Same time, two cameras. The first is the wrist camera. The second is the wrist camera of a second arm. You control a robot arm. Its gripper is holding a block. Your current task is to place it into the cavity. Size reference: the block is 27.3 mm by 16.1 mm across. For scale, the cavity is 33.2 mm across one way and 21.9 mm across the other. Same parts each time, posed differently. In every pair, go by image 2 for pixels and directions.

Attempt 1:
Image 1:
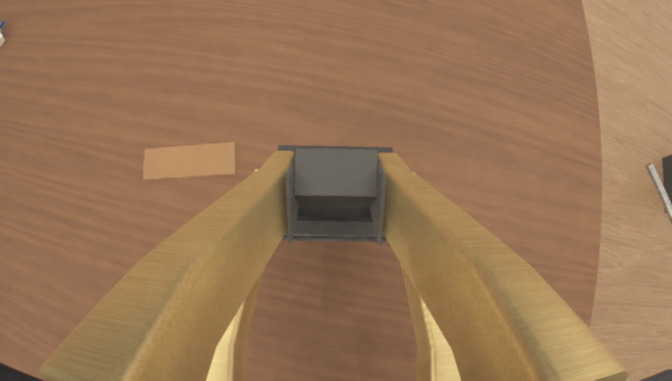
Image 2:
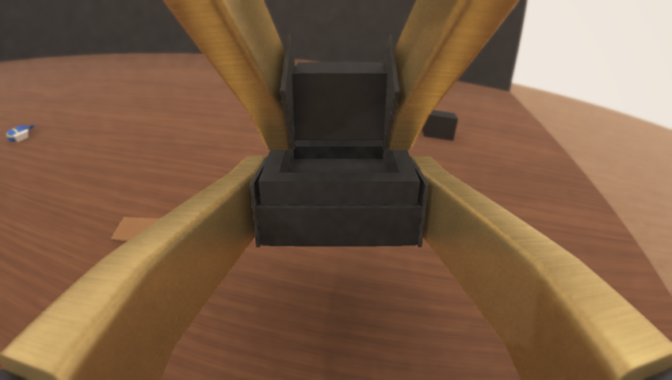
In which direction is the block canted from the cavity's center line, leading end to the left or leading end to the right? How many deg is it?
0 degrees
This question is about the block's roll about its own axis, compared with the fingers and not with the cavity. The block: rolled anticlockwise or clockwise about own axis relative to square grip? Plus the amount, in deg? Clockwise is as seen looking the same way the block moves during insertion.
0 degrees
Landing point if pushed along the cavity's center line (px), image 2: [338, 154]

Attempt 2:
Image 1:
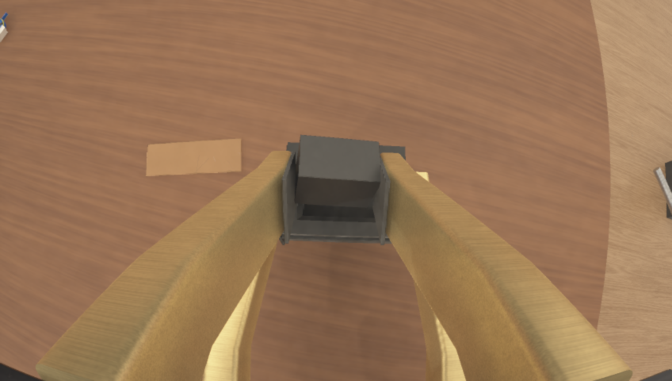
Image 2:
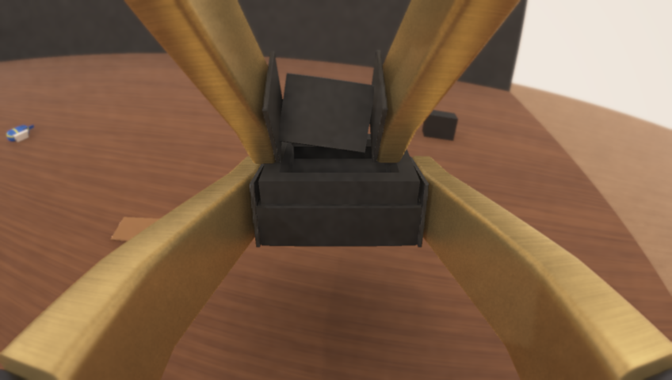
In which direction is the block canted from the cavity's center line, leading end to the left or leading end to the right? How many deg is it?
Left, 9 degrees
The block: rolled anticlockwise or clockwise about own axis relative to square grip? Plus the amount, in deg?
Anticlockwise, 1 degree
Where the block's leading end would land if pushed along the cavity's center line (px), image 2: [321, 154]

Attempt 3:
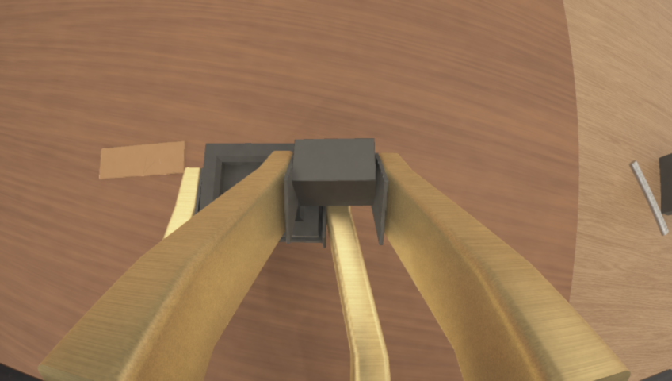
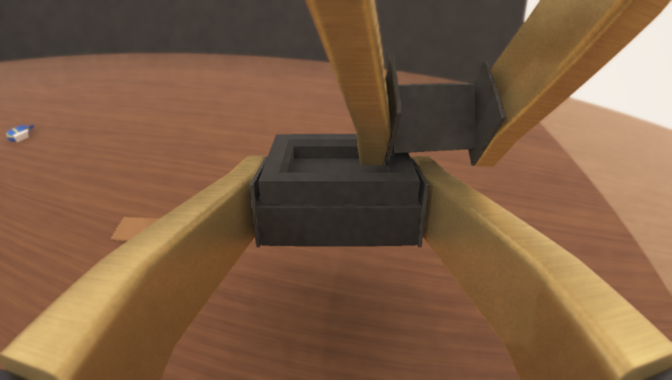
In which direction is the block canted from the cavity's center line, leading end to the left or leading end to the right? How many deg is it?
Right, 6 degrees
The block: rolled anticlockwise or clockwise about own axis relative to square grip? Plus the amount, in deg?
Clockwise, 1 degree
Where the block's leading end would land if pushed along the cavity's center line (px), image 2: [428, 154]

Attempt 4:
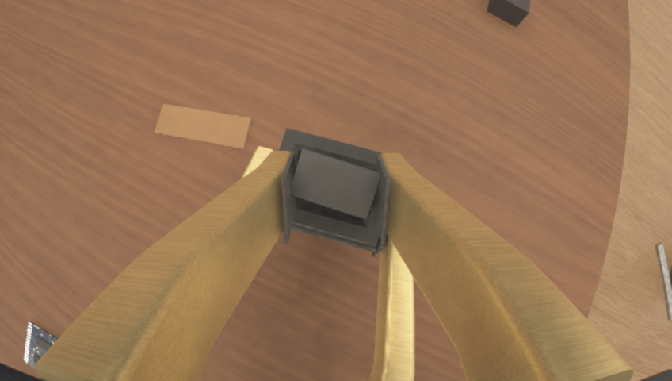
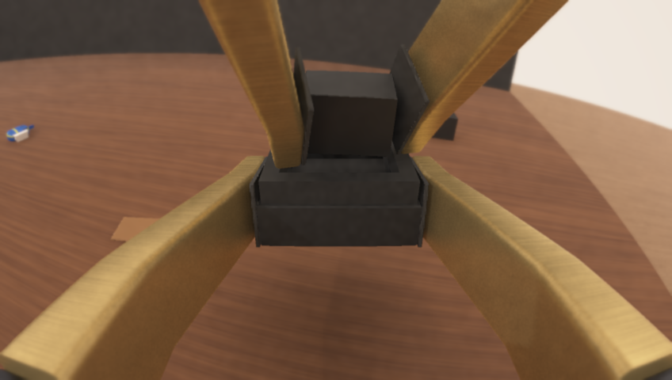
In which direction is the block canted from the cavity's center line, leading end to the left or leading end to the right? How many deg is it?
Left, 1 degree
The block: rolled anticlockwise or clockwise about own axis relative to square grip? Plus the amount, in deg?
Clockwise, 17 degrees
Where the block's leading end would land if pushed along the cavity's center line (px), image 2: [346, 154]

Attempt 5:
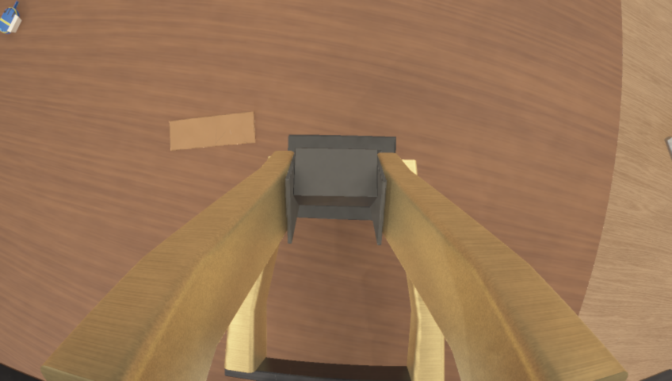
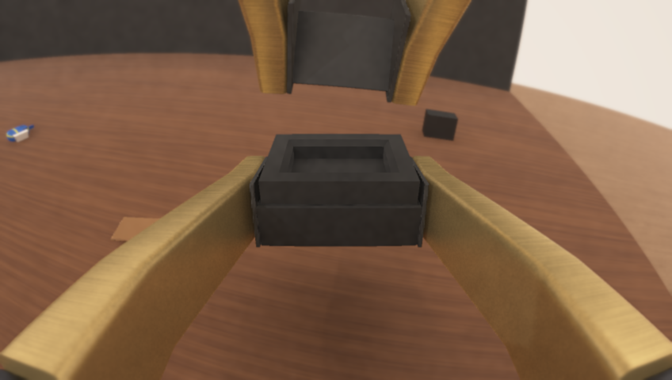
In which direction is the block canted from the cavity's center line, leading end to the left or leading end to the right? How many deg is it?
Left, 5 degrees
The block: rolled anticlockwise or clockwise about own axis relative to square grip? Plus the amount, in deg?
0 degrees
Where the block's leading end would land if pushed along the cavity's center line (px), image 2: [338, 157]

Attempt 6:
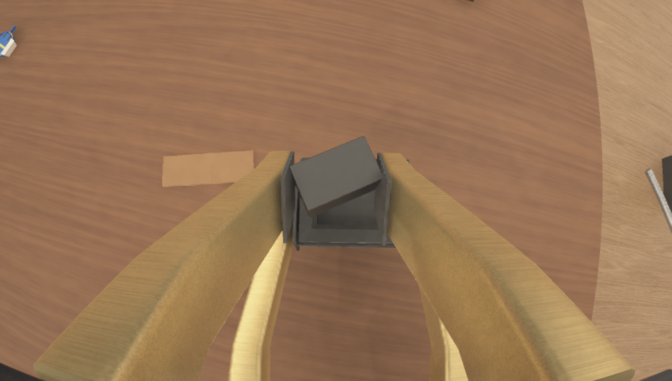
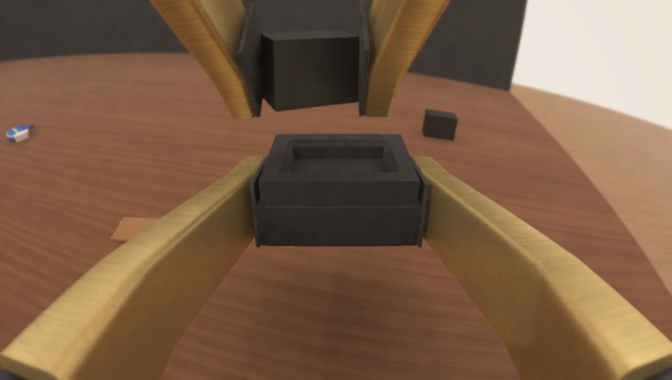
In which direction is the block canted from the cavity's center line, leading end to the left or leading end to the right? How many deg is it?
Left, 2 degrees
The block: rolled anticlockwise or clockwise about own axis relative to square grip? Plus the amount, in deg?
Anticlockwise, 25 degrees
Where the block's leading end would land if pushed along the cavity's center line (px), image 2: [310, 151]
